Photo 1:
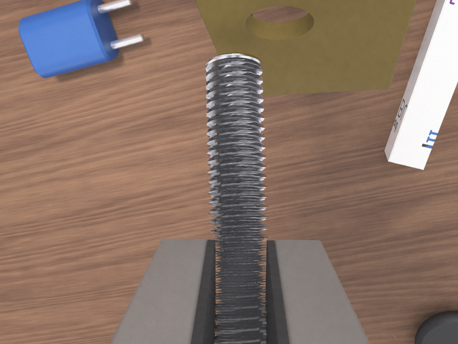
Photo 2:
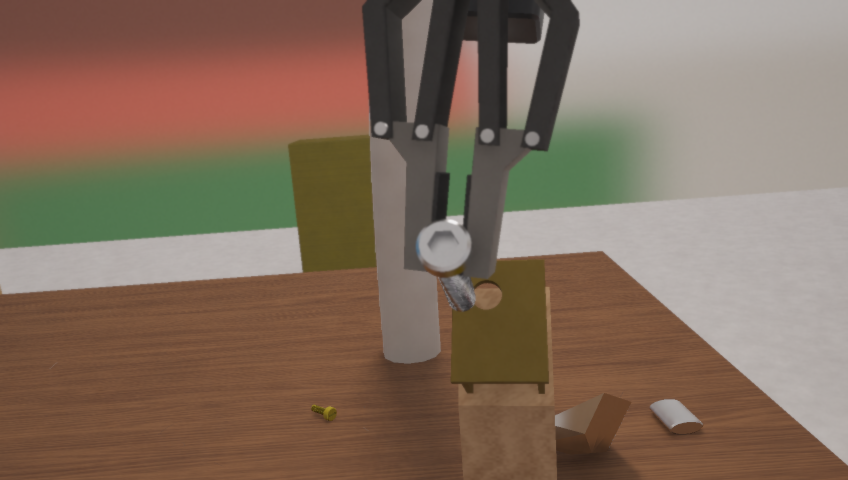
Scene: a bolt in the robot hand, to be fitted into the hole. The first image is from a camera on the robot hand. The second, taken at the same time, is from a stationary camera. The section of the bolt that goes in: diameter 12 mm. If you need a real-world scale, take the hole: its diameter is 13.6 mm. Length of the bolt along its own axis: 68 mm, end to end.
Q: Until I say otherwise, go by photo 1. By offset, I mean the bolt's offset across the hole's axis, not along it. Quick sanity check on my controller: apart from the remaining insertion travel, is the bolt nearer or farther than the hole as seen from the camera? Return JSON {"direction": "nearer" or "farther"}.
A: {"direction": "farther"}

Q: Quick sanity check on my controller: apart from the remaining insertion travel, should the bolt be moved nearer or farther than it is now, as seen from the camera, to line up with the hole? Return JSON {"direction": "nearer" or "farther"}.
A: {"direction": "nearer"}

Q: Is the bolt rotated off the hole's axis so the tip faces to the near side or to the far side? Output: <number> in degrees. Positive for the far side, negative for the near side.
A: -3

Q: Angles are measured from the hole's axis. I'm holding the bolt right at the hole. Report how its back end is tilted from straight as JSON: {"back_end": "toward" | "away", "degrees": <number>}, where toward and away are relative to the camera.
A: {"back_end": "away", "degrees": 3}
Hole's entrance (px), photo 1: (279, 23)
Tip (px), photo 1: (233, 63)
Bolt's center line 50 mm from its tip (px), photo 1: (241, 313)
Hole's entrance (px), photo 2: (486, 294)
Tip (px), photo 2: (462, 299)
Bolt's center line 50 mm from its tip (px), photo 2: (449, 261)
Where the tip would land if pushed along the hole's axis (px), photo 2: (463, 303)
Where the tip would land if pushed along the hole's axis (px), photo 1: (234, 36)

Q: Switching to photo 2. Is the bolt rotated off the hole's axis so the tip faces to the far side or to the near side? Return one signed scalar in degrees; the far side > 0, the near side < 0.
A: 4

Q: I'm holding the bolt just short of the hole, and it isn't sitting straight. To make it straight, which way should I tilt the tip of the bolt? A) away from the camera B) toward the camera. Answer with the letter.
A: B
